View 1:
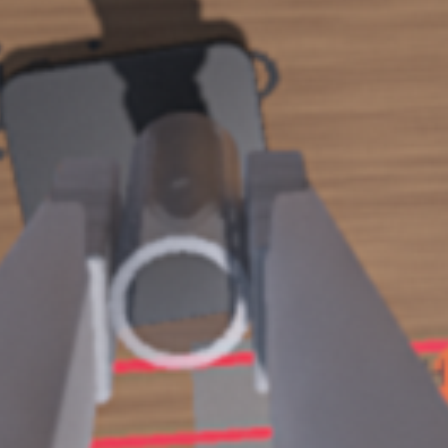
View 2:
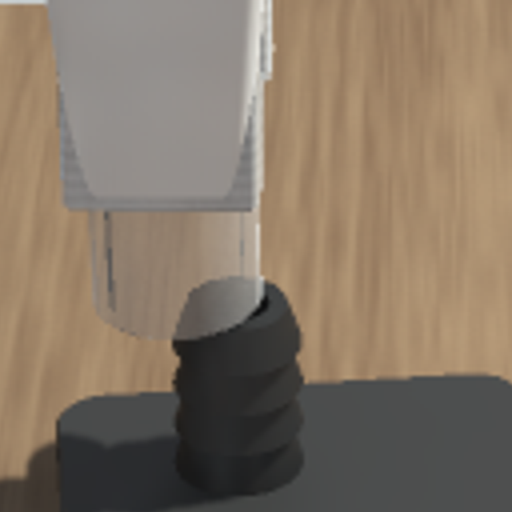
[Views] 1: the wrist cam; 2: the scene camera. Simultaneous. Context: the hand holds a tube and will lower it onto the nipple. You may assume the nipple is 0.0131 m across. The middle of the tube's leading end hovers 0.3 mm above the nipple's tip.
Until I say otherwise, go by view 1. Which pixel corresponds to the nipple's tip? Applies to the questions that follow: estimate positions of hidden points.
[183, 199]

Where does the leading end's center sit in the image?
[185, 164]

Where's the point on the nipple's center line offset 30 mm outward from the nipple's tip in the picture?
[180, 293]

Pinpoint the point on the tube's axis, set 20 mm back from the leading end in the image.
[183, 217]

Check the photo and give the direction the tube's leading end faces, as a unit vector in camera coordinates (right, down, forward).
[-0.10, -0.24, 0.96]

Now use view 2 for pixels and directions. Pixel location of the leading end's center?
[177, 297]

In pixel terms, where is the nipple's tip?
[236, 303]

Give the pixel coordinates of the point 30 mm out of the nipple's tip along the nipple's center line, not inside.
[231, 36]

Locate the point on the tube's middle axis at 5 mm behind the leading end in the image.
[175, 253]

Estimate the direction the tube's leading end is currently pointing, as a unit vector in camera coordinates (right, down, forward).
[0.02, 0.91, 0.41]

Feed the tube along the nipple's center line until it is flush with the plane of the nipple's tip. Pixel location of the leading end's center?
[177, 300]

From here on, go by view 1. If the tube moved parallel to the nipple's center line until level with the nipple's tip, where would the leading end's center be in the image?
[185, 163]

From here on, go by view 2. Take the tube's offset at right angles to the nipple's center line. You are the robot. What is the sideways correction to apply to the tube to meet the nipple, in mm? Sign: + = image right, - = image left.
+5.9 mm

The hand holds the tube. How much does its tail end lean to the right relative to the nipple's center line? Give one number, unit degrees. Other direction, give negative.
-1

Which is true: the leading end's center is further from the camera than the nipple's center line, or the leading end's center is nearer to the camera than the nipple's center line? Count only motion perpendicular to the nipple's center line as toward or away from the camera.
further
